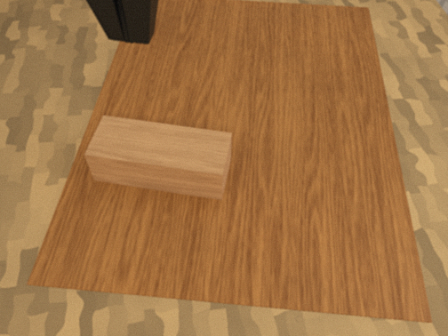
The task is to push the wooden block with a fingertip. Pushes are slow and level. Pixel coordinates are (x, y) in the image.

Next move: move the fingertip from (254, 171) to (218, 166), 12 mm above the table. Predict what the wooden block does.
It slides along with almost no turn.
